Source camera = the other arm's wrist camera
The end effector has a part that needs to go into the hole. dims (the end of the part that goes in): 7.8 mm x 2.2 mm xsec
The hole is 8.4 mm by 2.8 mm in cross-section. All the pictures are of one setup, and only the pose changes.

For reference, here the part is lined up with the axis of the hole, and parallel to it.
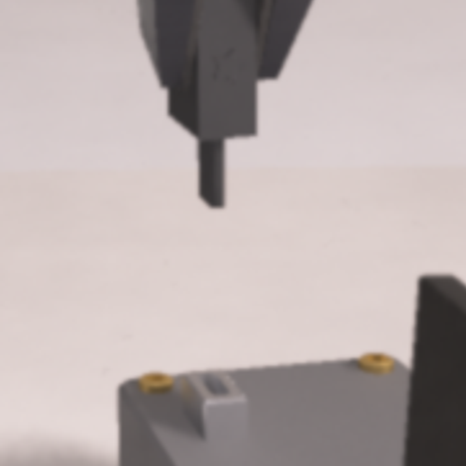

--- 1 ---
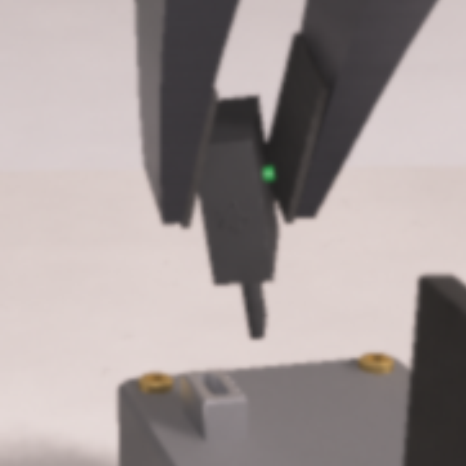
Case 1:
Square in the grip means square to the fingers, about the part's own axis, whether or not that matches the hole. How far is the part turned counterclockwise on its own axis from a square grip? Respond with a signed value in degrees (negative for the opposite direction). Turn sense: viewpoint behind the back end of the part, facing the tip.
-21

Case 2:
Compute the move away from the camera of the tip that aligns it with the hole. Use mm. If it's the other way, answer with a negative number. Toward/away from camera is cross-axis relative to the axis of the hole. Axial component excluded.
1.4

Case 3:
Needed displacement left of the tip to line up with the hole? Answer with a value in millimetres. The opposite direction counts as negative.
6.2

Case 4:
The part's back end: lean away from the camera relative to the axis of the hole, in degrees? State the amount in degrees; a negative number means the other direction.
-8
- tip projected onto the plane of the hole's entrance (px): (258, 389)
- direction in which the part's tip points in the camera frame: [0.23, 0.91, 0.34]
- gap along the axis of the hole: 9.4 mm

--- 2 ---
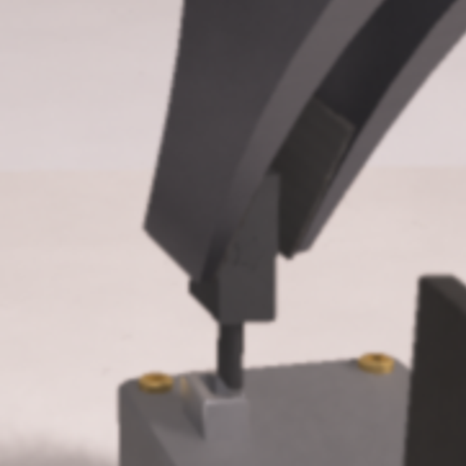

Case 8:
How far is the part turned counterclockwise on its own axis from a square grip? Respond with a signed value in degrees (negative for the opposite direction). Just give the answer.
-30

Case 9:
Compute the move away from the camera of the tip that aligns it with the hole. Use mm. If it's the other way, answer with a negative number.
0.7

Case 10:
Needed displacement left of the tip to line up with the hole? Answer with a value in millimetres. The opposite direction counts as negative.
2.2

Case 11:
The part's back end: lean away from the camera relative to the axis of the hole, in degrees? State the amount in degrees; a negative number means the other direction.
3
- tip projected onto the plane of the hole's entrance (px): (229, 386)
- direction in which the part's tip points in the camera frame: [0.03, 0.98, 0.19]
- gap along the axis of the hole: 0.8 mm

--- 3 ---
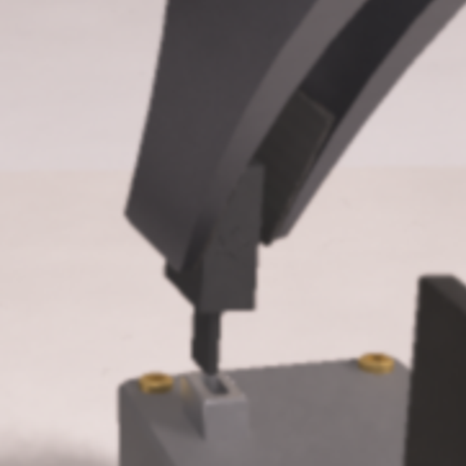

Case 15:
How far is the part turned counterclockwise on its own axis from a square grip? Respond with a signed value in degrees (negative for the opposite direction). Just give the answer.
-27

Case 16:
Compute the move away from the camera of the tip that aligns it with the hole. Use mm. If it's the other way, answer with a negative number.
-0.1

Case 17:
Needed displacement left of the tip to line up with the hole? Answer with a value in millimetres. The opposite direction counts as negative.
-1.3
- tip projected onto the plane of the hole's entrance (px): (204, 383)
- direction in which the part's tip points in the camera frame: [0.01, 0.97, 0.25]
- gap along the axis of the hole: 2.8 mm

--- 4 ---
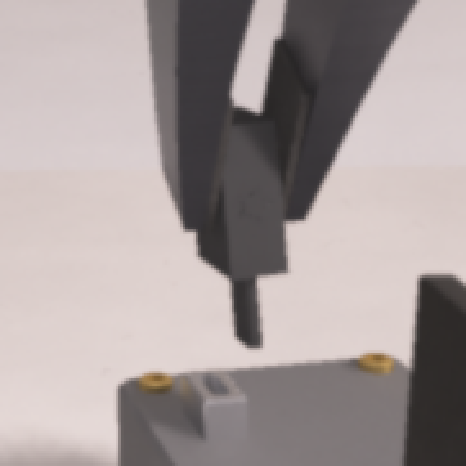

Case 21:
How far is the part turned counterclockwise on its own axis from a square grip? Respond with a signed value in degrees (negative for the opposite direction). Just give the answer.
0

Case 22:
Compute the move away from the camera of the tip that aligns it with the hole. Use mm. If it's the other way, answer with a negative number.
6.1

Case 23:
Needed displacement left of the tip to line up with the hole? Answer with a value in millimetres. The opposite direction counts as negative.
4.8

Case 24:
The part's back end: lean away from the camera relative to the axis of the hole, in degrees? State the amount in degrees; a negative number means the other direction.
5
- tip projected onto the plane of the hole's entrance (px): (249, 401)
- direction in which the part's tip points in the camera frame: [0.12, 0.98, 0.14]
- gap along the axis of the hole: 8.9 mm
